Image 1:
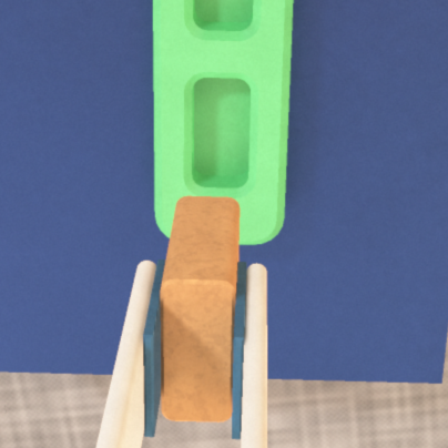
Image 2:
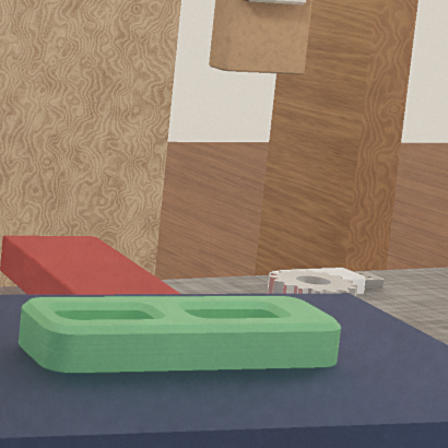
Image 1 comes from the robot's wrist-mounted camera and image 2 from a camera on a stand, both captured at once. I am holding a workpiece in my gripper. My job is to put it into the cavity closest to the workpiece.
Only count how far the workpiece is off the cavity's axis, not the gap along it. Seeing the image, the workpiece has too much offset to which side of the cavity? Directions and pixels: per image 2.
The left
